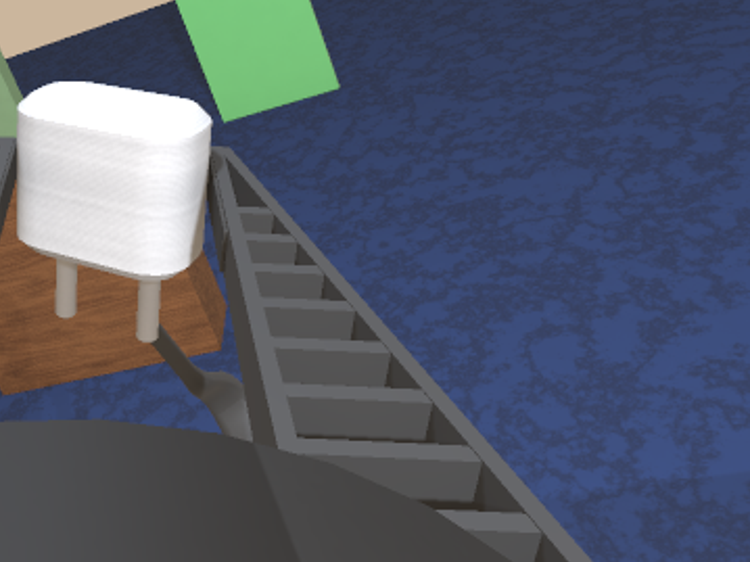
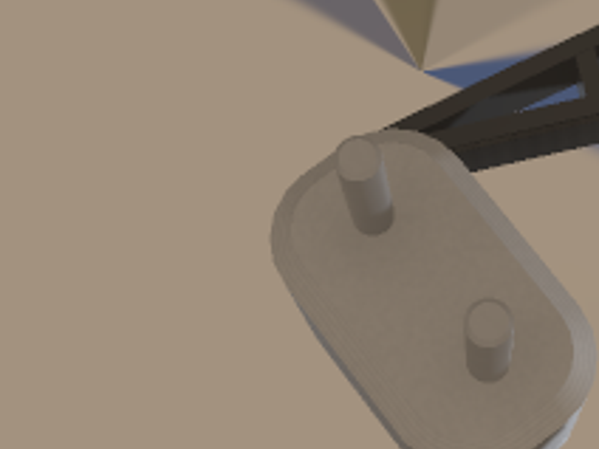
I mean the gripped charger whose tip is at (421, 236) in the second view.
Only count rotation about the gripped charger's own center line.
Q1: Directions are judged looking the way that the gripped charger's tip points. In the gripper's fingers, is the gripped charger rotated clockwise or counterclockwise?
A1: clockwise
